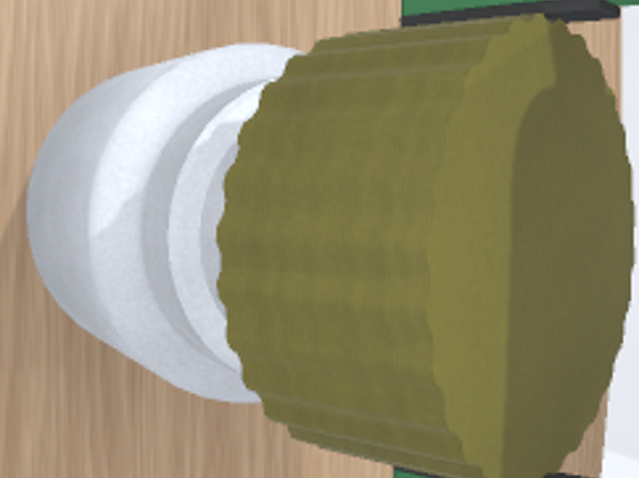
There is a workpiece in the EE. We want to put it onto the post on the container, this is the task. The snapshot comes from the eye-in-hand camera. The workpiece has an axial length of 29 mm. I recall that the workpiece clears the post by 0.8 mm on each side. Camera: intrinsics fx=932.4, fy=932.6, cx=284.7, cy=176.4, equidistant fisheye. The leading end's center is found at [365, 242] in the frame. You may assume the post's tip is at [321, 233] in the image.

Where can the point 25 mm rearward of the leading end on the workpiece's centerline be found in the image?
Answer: [522, 252]

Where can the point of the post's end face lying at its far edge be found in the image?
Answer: [442, 251]

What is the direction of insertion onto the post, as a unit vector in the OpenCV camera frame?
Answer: [-0.47, -0.02, 0.88]

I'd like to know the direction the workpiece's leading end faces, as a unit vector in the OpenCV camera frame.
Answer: [-0.75, -0.01, 0.67]

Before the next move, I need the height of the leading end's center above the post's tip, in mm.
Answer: 18.8 mm

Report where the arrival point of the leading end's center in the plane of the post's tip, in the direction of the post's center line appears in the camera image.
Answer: [302, 233]

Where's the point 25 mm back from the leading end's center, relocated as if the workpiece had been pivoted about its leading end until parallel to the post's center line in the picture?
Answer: [477, 259]

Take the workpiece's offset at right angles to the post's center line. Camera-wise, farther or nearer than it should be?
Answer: Nearer

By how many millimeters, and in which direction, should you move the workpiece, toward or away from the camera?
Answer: 3.5 mm away from the camera

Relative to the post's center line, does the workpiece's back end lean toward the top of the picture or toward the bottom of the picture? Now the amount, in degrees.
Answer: up, 4°

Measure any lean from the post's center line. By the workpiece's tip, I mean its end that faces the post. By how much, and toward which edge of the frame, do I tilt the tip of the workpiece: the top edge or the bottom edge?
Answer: 4° toward the top edge

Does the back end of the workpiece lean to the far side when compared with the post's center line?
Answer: yes
